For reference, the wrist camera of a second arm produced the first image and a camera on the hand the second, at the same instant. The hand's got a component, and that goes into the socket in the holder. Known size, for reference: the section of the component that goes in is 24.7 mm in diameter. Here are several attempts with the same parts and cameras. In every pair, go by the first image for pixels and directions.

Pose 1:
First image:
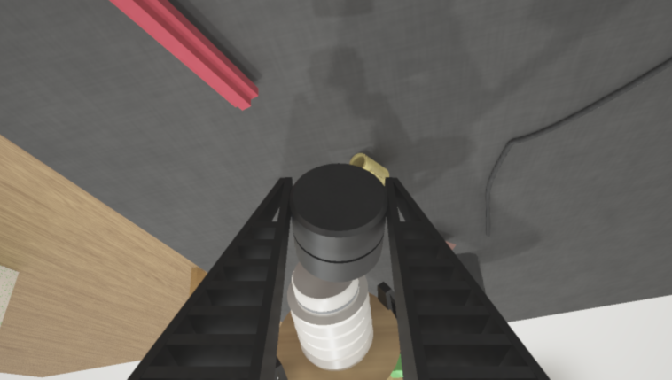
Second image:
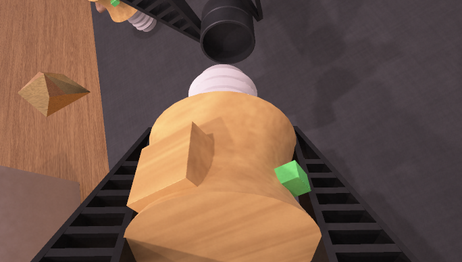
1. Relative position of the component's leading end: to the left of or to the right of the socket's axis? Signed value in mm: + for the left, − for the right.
5.3
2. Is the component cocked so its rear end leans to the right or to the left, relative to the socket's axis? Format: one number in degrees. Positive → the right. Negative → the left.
6
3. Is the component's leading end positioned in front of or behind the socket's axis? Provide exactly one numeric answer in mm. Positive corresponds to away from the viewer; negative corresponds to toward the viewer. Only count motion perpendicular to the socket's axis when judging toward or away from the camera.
3.6
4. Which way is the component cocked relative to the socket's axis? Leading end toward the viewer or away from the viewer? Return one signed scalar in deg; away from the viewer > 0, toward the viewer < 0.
10
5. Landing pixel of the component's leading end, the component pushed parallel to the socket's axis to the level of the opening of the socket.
(322, 235)

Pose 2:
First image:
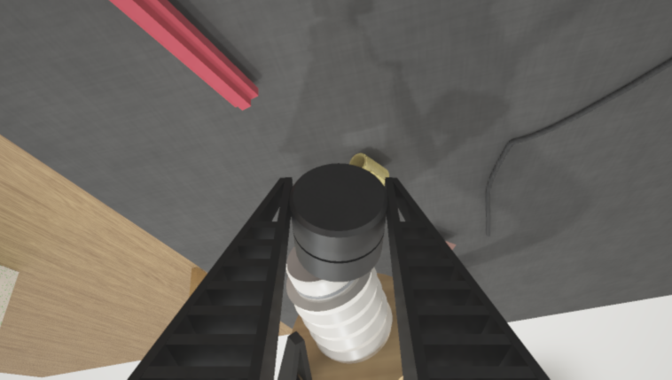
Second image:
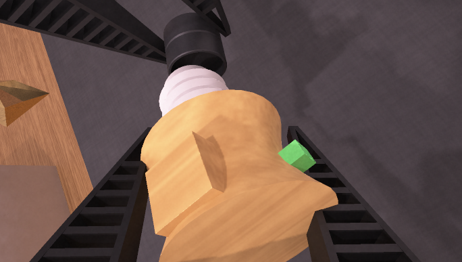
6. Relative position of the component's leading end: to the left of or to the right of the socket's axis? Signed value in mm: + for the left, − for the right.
6.5
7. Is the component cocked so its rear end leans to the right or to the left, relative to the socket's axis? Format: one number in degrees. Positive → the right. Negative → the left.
17
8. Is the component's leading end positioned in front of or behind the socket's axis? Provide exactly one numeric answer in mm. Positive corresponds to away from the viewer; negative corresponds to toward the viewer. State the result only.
0.4
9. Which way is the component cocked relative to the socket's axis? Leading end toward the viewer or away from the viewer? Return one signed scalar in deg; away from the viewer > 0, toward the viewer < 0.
12
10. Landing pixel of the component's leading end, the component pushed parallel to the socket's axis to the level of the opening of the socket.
(318, 243)
